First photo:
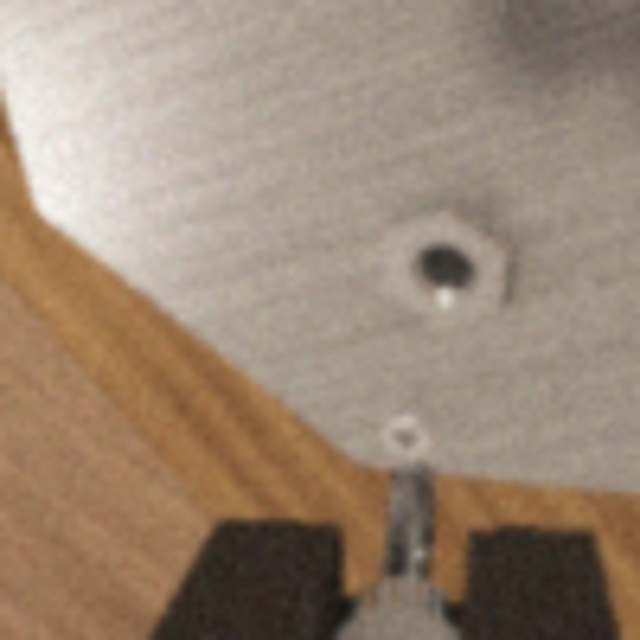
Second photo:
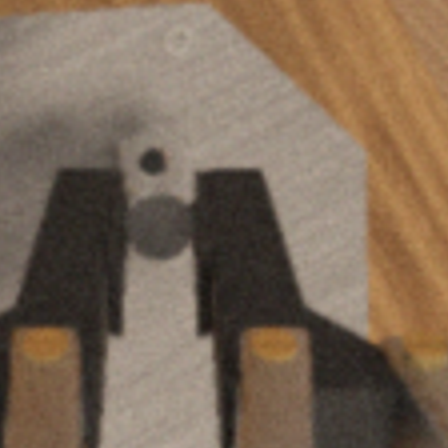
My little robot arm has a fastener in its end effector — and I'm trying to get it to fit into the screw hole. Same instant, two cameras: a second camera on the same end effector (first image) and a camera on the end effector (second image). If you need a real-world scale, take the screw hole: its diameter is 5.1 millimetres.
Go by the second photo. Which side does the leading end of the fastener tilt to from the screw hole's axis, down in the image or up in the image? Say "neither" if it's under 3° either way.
neither
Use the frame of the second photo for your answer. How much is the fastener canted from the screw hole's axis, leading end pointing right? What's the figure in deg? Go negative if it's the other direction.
10.5
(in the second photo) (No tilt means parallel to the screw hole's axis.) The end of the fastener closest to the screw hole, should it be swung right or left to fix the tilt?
It should be swung left.
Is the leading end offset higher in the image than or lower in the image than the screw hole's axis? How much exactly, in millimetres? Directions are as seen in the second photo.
lower, 0.3 mm
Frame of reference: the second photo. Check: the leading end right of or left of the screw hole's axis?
left
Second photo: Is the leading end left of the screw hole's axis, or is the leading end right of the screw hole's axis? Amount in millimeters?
left, 4.1 mm
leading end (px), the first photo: (414, 478)
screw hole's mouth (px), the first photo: (445, 273)
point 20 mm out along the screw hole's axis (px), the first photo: (391, 407)
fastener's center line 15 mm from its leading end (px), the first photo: (402, 613)
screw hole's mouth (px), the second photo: (153, 163)
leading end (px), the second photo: (160, 196)
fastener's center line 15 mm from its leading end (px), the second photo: (160, 220)
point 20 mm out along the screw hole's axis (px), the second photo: (175, 183)
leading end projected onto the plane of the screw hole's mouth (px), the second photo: (131, 165)
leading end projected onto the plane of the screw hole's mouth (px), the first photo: (488, 276)
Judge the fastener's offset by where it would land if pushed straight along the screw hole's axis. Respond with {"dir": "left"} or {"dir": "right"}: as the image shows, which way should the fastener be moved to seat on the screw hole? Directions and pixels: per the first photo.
{"dir": "left"}
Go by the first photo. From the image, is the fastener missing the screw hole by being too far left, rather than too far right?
No
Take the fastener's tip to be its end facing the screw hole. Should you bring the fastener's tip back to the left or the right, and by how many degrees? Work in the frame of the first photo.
The right, 9.8°
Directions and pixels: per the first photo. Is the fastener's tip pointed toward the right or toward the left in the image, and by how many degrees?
Toward the left, 9.8°
